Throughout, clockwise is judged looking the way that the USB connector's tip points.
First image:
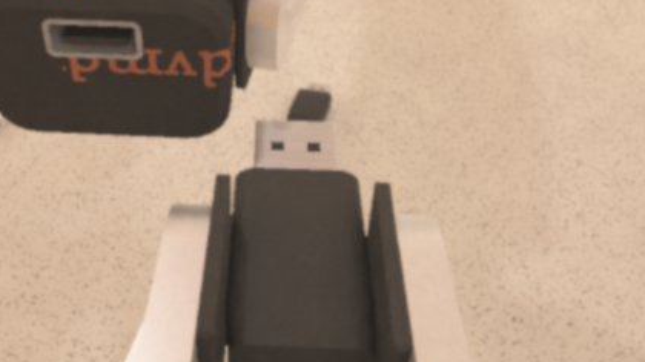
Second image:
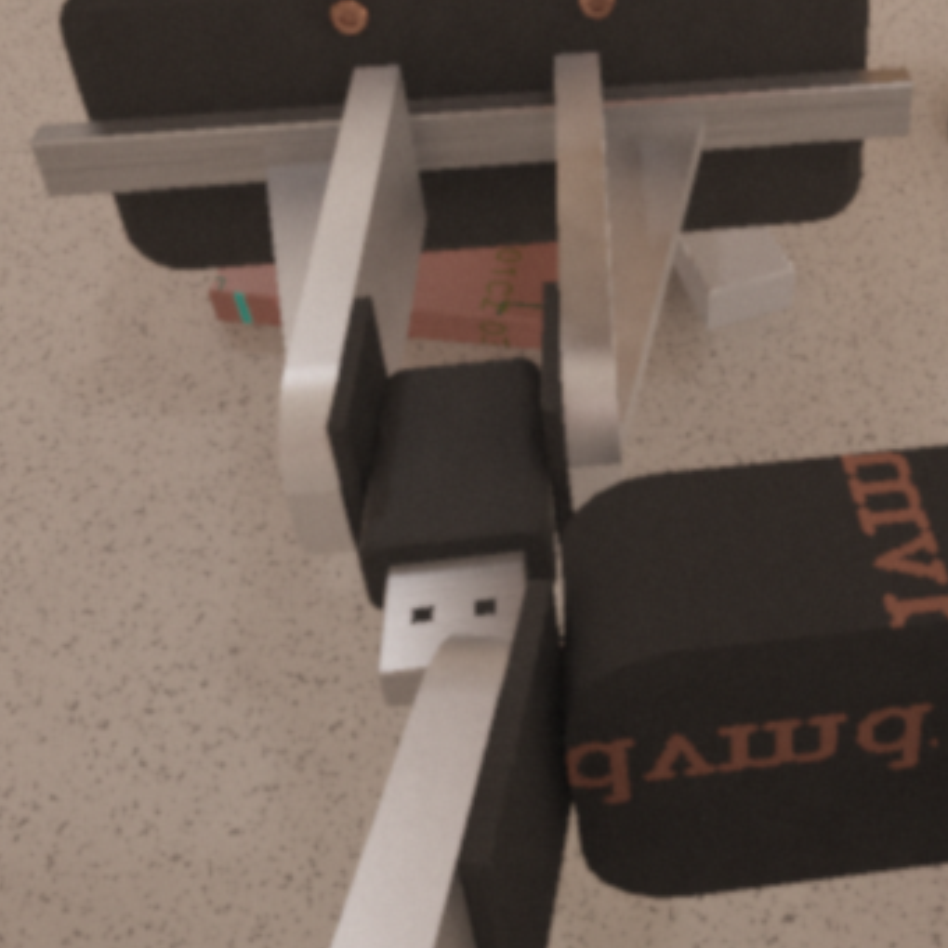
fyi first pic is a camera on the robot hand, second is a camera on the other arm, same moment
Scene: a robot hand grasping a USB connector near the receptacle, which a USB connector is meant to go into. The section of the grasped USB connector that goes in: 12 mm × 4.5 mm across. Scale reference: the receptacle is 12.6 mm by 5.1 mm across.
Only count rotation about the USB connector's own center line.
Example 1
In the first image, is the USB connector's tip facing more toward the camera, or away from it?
Away
